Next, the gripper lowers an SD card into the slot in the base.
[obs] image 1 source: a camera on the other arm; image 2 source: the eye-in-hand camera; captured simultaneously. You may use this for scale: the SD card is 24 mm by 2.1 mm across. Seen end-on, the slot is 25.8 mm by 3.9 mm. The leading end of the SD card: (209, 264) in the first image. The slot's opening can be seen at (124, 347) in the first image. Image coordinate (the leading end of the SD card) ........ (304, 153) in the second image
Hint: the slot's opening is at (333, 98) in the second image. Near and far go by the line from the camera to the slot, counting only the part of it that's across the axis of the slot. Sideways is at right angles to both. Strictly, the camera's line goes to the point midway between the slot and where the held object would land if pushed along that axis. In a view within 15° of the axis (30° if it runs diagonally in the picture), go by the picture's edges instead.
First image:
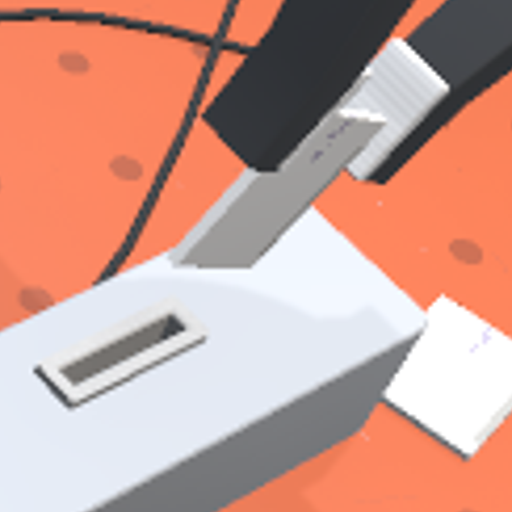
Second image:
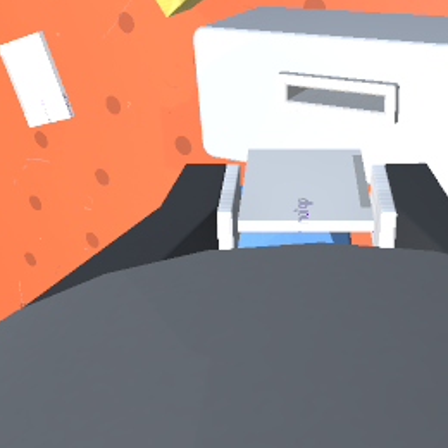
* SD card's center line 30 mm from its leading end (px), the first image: (339, 122)
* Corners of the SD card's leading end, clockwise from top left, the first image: (165, 258), (241, 261), (250, 270), (174, 267)
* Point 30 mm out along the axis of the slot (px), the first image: (180, 227)
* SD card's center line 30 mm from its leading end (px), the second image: (305, 221)
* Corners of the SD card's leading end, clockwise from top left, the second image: (248, 148), (360, 148), (360, 157), (248, 157)
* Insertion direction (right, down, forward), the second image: [0.51, -0.40, 0.77]
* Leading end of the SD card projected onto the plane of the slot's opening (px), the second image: (350, 120)
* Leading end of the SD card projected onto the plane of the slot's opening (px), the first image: (163, 357)

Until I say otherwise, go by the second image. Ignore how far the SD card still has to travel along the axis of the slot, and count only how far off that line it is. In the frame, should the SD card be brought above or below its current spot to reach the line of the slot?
Above

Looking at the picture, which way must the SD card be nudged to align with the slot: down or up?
Up

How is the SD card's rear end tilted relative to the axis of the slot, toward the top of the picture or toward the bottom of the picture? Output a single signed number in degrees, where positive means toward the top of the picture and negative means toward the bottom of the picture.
-19

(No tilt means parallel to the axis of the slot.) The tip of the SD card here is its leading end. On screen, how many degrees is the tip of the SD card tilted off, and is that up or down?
19°, up

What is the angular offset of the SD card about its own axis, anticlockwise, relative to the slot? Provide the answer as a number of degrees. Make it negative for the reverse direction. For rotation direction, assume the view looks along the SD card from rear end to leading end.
-2

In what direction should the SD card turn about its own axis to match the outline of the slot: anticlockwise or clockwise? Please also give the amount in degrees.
Anticlockwise, 2°

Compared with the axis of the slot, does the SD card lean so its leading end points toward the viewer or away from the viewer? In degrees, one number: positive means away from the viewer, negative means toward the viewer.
21
